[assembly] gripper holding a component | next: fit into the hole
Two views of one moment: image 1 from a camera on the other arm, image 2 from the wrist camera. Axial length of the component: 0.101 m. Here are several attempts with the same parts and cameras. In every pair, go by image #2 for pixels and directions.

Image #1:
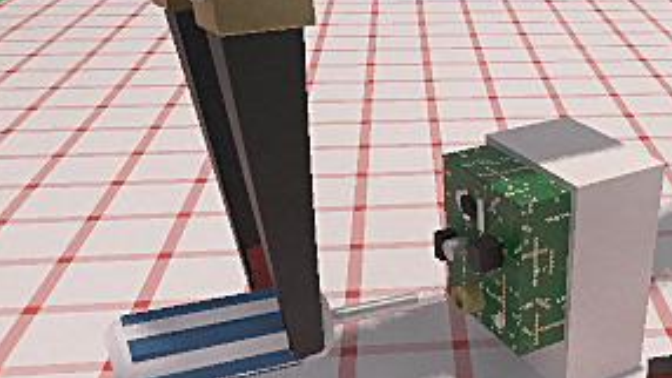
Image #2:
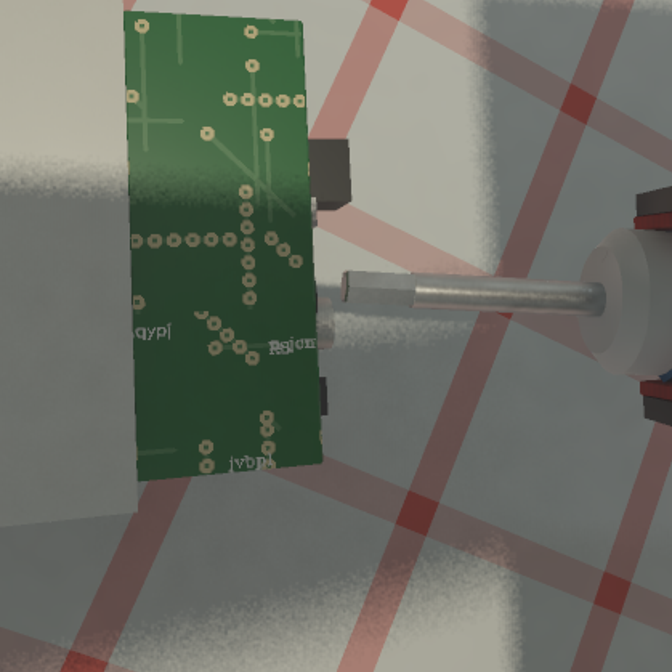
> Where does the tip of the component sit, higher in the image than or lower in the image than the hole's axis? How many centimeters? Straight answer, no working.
0.0 cm
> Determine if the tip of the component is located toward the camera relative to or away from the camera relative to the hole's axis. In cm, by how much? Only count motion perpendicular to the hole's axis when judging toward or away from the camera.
Toward, 0.5 cm

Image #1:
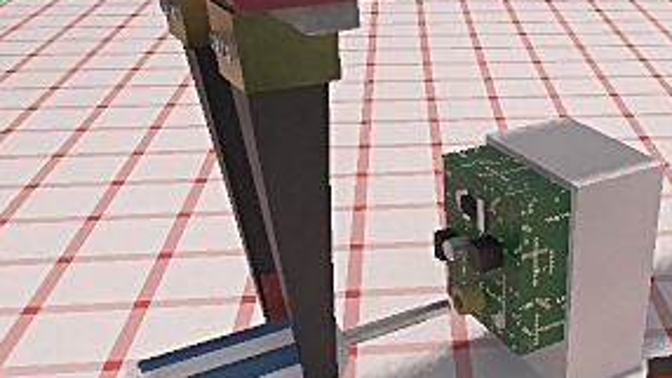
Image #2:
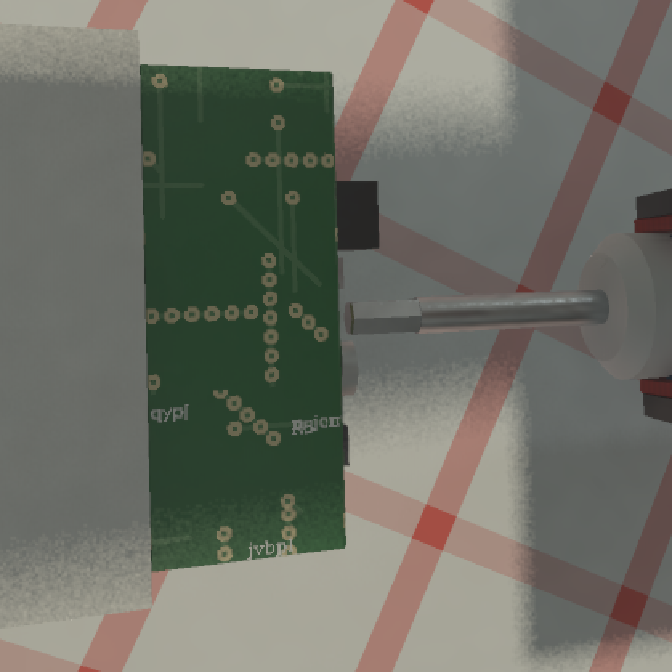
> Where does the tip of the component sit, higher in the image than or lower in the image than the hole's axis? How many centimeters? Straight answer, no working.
0.0 cm
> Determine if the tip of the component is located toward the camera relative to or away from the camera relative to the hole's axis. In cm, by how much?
0.0 cm

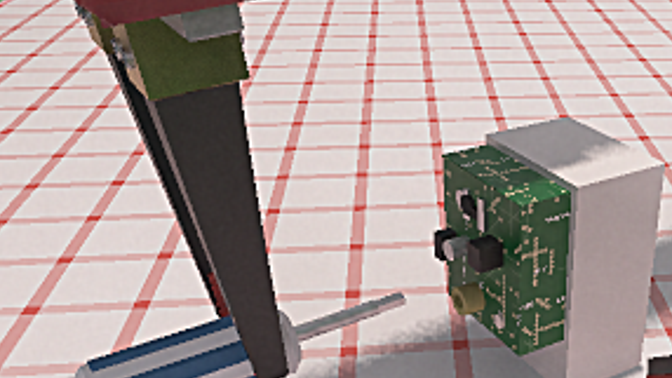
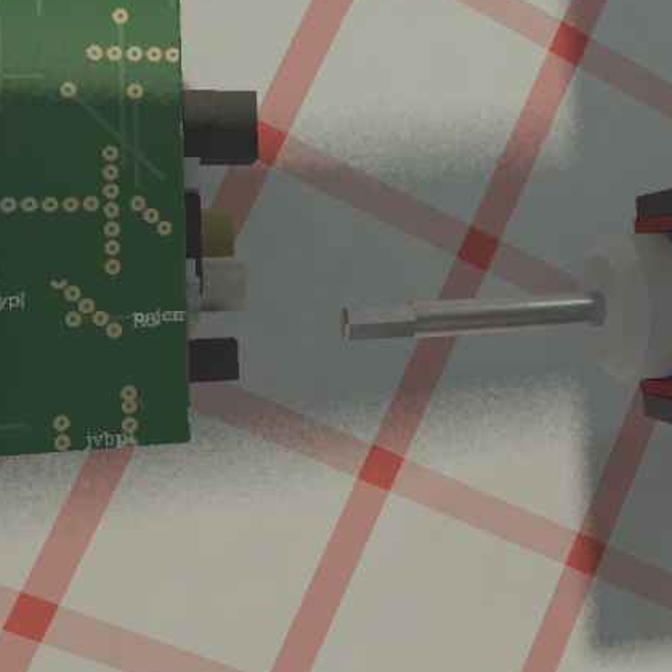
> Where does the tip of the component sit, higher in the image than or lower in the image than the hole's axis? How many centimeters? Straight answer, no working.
Lower, 1.2 cm
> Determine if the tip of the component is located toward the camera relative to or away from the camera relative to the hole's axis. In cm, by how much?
Toward, 0.1 cm

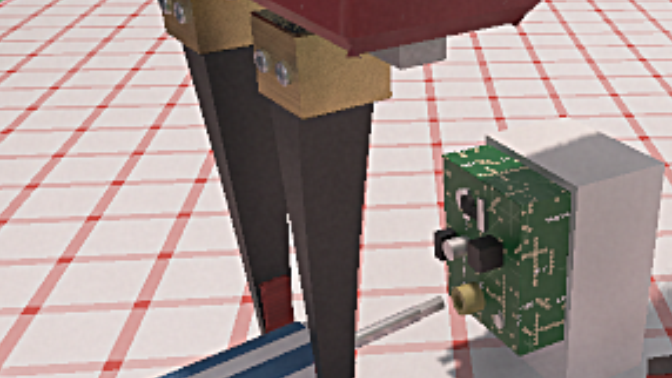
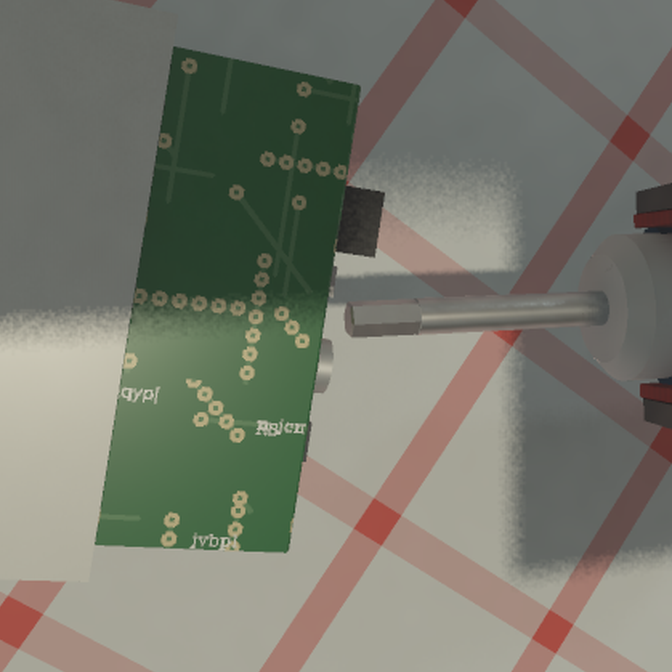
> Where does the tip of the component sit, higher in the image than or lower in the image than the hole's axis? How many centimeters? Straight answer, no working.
Lower, 0.1 cm
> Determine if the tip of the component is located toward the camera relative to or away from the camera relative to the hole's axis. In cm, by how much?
Toward, 0.1 cm

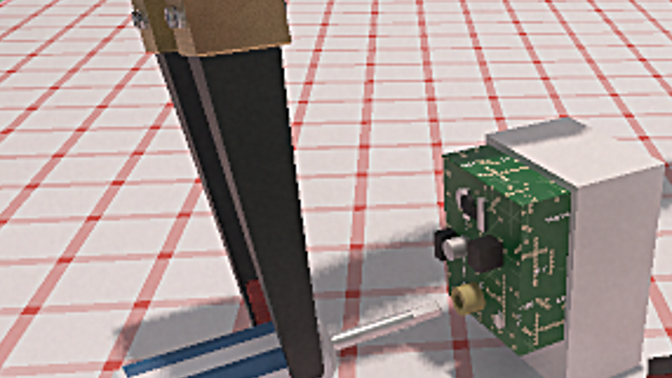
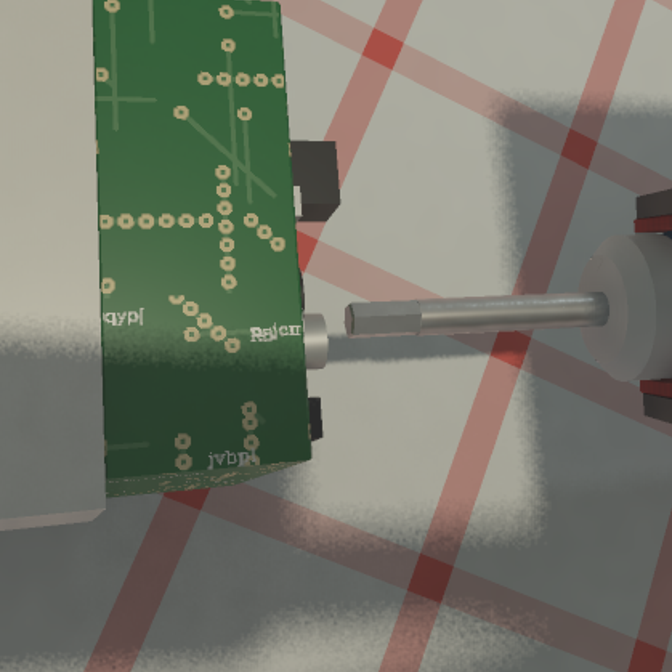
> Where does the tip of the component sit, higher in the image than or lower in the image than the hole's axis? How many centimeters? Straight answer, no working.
0.0 cm
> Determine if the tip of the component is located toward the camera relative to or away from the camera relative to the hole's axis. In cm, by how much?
0.0 cm

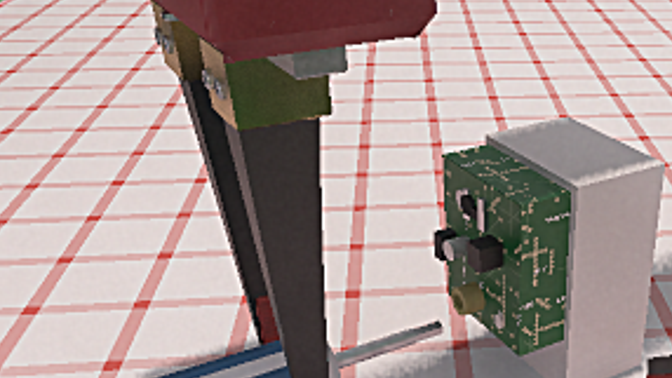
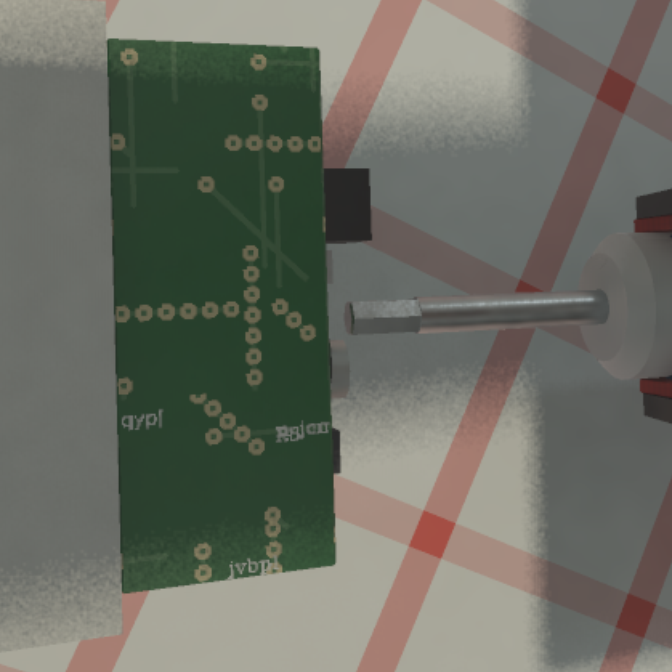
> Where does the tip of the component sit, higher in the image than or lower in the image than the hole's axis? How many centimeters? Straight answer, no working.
0.0 cm
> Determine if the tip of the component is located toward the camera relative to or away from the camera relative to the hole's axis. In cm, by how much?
Away, 0.8 cm
